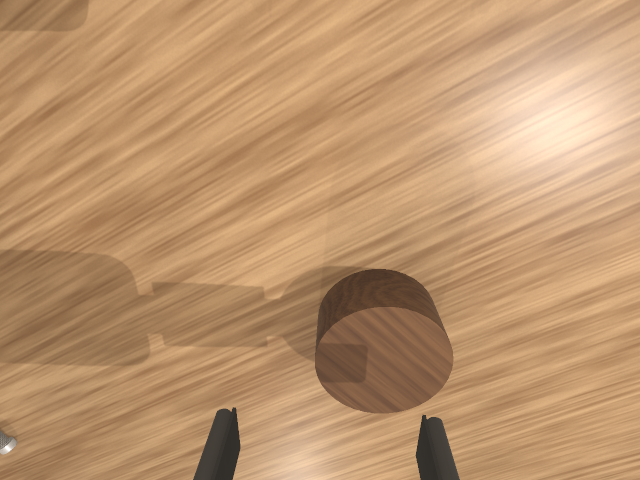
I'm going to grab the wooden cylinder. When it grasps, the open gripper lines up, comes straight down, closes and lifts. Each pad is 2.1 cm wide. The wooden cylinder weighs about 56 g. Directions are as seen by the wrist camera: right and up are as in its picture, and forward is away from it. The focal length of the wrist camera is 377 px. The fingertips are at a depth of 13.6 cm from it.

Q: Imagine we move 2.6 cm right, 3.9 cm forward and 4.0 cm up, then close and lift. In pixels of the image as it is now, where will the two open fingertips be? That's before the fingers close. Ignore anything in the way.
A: (311, 300) and (451, 305)

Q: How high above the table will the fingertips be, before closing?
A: 1.4 cm

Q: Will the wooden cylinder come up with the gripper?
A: Yes.
